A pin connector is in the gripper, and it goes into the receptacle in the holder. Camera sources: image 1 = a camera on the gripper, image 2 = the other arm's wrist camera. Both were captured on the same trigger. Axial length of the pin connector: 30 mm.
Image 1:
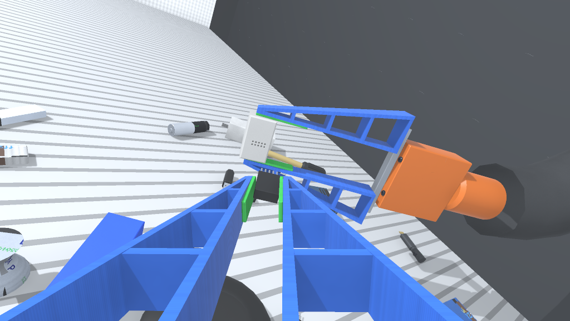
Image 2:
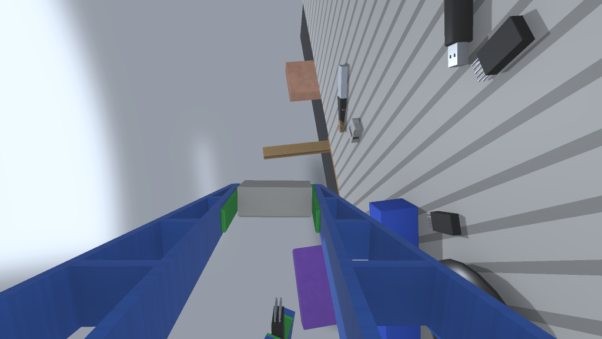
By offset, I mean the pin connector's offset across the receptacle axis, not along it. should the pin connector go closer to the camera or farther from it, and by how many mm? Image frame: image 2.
farther from the camera, 4.9 mm

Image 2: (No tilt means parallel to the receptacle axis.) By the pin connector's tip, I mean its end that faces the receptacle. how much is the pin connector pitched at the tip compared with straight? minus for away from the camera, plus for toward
+7°

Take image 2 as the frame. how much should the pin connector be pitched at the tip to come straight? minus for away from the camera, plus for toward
-7°

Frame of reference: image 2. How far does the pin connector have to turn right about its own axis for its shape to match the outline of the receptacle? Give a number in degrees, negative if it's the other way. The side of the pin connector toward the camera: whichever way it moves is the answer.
+2

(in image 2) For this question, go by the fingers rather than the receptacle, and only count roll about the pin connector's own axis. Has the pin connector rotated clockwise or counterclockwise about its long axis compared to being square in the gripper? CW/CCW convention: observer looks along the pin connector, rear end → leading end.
Clockwise
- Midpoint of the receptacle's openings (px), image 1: (258,144)
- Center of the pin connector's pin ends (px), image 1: (269,172)
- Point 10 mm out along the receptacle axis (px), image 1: (258,148)
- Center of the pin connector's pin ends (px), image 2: (277,304)
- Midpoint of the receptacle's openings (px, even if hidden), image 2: (281,212)
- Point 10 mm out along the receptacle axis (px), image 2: (281,230)
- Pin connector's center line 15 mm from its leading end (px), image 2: (278,327)
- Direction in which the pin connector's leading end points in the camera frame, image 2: [0.01, -0.97, -0.23]
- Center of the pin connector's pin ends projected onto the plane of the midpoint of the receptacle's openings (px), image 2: (278,215)
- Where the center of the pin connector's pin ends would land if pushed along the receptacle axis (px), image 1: (264,144)
